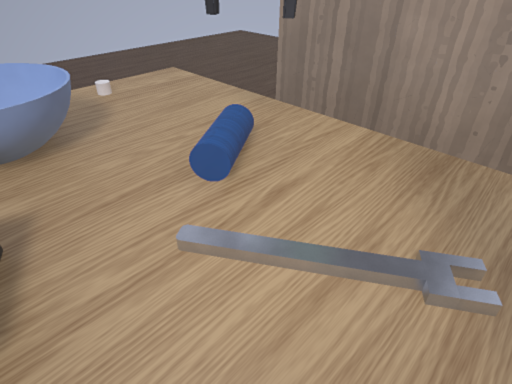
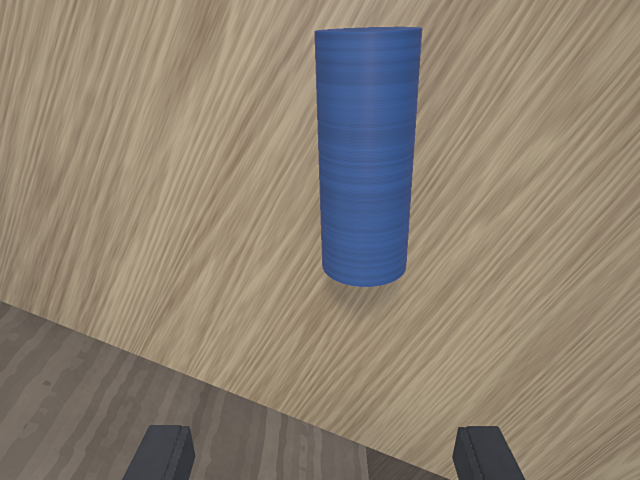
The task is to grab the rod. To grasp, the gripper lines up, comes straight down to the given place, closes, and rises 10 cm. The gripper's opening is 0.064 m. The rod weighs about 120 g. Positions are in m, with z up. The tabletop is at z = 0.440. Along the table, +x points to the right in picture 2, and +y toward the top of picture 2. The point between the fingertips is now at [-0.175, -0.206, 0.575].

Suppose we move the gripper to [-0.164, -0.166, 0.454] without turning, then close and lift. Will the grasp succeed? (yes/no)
yes

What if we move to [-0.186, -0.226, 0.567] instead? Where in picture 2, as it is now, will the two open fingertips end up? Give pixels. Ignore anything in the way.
[170, 465] and [397, 466]

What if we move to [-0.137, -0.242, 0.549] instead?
[339, 449] and [532, 450]

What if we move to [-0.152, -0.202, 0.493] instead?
[299, 260] and [458, 260]

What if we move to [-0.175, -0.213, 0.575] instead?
[197, 460] and [450, 461]

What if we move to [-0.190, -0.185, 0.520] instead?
[181, 254] and [373, 254]

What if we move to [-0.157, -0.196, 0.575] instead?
[262, 410] and [536, 411]
